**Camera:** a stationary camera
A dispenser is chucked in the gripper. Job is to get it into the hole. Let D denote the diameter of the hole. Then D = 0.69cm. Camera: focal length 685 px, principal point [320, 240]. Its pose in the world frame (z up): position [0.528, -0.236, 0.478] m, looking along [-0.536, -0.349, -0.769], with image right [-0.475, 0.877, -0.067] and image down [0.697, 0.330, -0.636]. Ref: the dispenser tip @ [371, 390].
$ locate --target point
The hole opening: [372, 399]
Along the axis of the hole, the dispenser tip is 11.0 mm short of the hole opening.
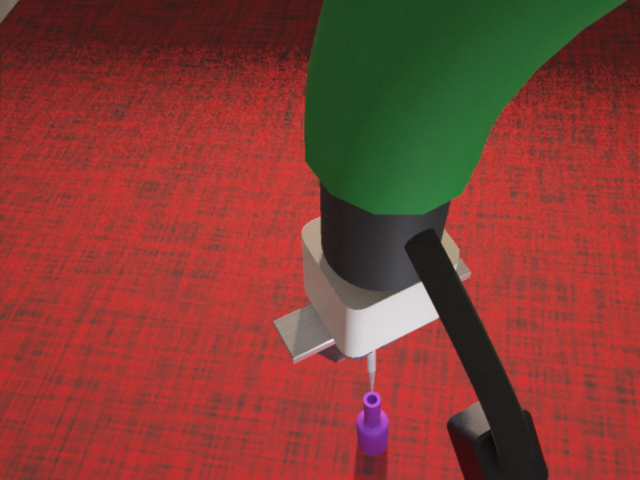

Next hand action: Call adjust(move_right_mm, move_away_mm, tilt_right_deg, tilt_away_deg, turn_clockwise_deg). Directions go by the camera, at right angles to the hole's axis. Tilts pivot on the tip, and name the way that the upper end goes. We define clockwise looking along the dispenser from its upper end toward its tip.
adjust(0.0, -0.6, 0, 0, 0)

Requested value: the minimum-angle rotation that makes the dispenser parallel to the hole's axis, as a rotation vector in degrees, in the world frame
[0, 0, 0]

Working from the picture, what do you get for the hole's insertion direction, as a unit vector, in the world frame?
[0.00, 0.00, -1.00]

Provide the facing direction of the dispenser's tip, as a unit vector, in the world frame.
[-0.01, 0.00, -1.00]
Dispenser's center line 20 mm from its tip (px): [371, 375]
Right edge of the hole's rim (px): [377, 399]
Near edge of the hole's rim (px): [372, 404]
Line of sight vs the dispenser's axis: 27 deg
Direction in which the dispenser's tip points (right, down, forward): [0.07, 0.63, 0.77]
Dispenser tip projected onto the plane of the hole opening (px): [372, 398]
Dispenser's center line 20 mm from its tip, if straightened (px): [371, 375]
